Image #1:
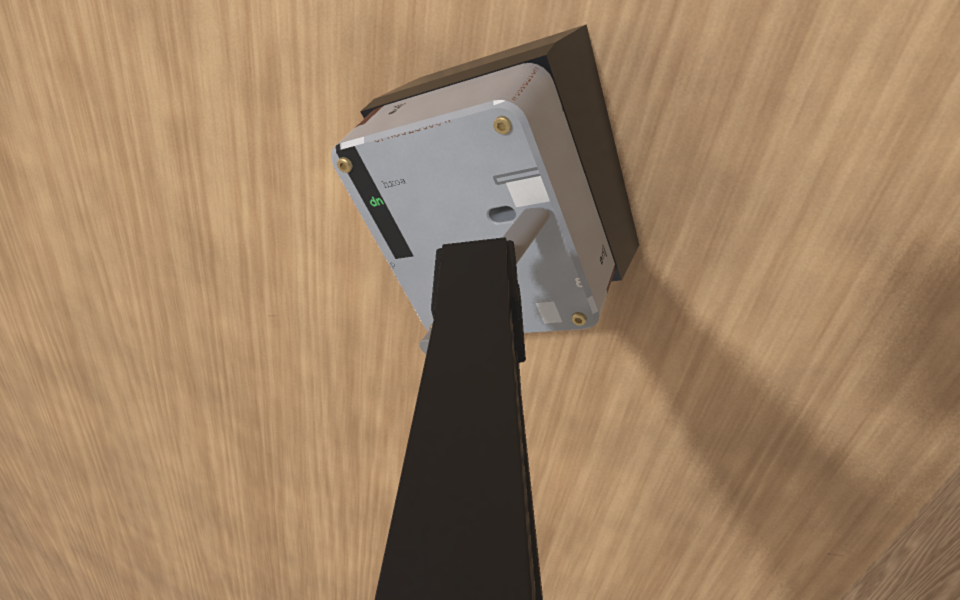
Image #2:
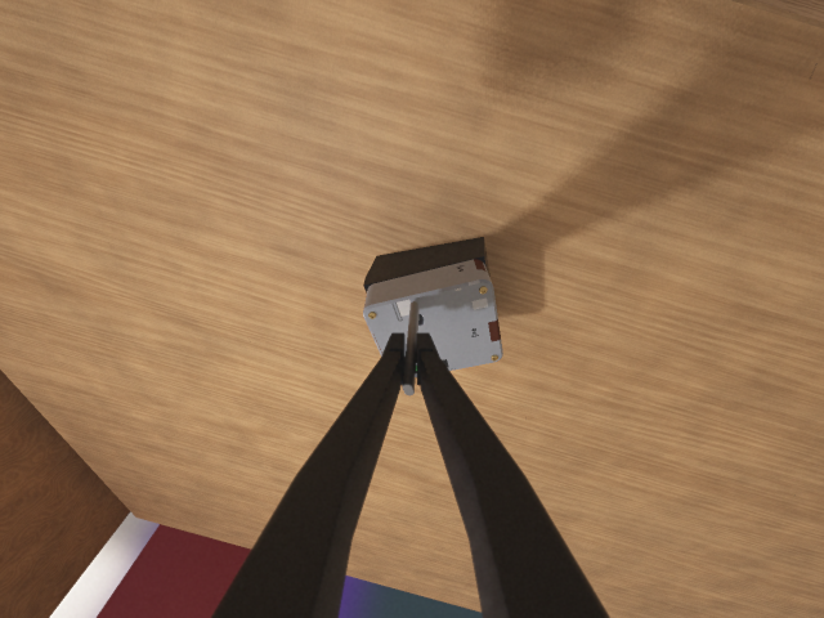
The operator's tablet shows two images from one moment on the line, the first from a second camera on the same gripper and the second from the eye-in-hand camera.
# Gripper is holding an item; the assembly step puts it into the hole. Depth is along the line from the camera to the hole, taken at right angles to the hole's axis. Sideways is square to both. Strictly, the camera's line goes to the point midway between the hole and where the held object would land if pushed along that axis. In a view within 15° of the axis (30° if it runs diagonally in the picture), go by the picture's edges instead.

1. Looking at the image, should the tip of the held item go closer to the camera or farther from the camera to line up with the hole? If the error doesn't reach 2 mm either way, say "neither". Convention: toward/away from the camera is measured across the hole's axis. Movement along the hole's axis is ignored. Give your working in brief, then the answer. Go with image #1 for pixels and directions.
Image #1: tip at (536, 214), hole at (501, 215)
Image #2: tip at (414, 306), hole at (419, 319)
Let g be the gap along the axis, d the offset away from image #1's camera, and s the offset to the right in image #1
s ≈ 7.5 mm
In image #1 it looks -4.4 mm out along the axis: 0.63 g + 0.78 d - 0.03 s = -4.4
In image #2 it looks -2.0 mm across the axis (right is positive): 0.84 d + 0.54 s = -2.0
Solving: g = 2.3 mm, d = -7.2 mm
Final answer: Farther
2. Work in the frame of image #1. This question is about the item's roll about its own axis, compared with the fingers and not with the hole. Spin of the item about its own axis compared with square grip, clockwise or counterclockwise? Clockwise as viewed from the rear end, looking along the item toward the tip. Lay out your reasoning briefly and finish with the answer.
Across its tip, its midline runs from (534, 207) to (538, 222)
Square in the fingers, that would run from (535, 207) to (536, 221)
So it's rolled about 12° counterclockwise
Final answer: Counterclockwise
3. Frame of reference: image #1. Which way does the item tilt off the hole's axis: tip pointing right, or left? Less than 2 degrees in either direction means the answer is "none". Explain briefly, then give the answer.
Tip at (536, 214)
10 mm back along its center line: (520, 235)
If it were straight, that would be at (524, 237)
The difference has a component of 4.1 px left
At about 4.22 px/mm, that's 4.1 / 4.22 = 1.0 mm
Its rear end leans asin(1.0 / 10) = 6° that way, so its tip points right
Final answer: Right
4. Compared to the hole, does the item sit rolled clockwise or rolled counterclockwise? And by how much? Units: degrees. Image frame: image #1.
4 degrees clockwise
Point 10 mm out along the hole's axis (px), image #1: (488, 237)
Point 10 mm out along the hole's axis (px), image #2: (419, 331)
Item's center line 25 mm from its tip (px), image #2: (412, 340)
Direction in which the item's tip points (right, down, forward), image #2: [0.06, -0.65, 0.76]
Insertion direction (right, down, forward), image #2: [0.00, -0.59, 0.81]
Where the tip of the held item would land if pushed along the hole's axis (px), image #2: (414, 304)
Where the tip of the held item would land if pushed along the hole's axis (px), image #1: (538, 210)
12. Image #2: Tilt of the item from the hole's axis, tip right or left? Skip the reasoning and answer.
Right
